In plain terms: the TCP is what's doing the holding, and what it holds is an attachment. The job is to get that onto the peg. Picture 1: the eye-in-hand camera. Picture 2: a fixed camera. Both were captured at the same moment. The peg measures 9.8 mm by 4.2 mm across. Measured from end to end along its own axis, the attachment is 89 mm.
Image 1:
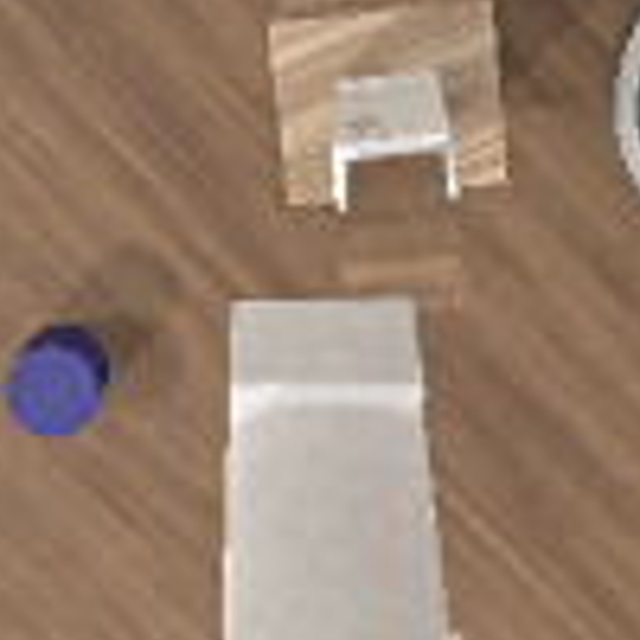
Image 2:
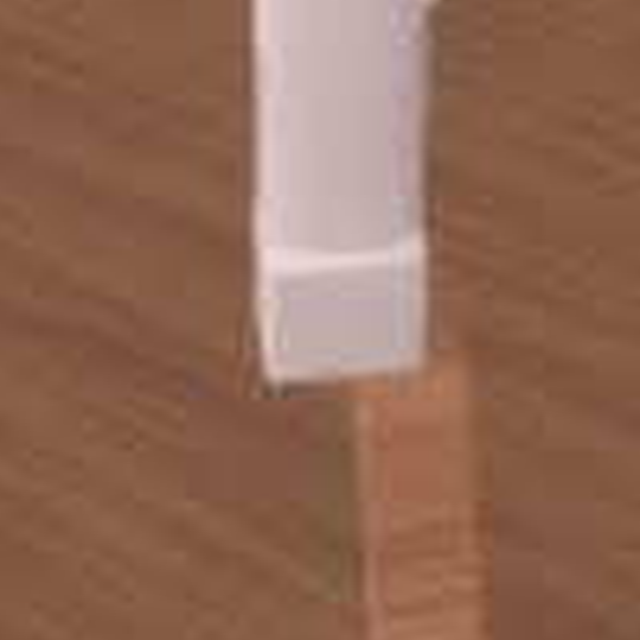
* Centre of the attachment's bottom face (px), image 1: x=323, y=347
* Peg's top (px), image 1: x=404, y=288
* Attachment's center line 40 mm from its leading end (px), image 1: x=334, y=608
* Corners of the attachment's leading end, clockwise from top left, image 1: x=232, y=298, x=413, y=297, x=411, y=394, x=234, y=396
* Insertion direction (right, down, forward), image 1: [0.00, -0.31, 0.95]
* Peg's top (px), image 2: x=406, y=333
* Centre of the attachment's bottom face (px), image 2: x=340, y=341
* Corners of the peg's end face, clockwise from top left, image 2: x=362, y=334, x=444, y=319, x=450, y=332, x=367, y=348
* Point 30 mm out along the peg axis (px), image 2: x=388, y=65
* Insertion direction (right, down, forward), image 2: [0.05, 0.85, 0.52]
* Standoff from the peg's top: 3.1 mm
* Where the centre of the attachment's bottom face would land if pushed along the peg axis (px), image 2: x=342, y=369
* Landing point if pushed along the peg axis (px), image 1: x=323, y=339
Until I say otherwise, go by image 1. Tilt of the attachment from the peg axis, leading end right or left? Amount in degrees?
Left, 2°
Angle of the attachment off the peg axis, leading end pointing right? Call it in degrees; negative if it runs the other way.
-2
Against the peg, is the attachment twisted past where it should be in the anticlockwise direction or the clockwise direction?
clockwise
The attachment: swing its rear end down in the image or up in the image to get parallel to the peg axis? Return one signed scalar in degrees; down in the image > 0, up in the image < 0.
-13
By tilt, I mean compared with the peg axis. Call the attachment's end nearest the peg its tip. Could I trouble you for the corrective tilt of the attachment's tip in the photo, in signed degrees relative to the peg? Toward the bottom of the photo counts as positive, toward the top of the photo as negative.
+13°
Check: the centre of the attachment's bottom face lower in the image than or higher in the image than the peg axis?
Lower
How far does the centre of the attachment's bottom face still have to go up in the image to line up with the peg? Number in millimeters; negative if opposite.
4.1
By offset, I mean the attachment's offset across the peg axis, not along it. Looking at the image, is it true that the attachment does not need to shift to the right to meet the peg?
No
